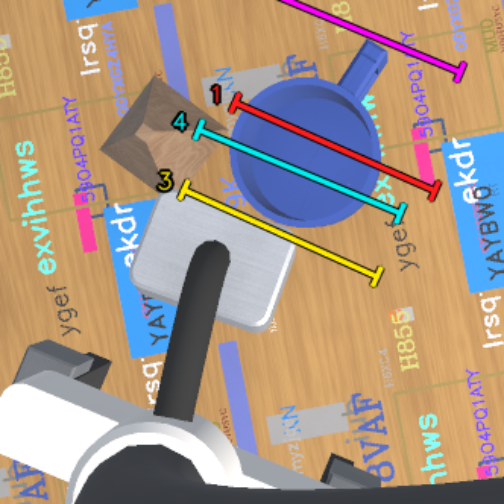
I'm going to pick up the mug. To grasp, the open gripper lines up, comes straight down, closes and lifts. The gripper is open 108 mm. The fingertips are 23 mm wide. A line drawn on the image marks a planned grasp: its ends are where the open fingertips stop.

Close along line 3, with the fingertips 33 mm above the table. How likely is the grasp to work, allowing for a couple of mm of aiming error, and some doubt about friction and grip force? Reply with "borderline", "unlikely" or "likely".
unlikely
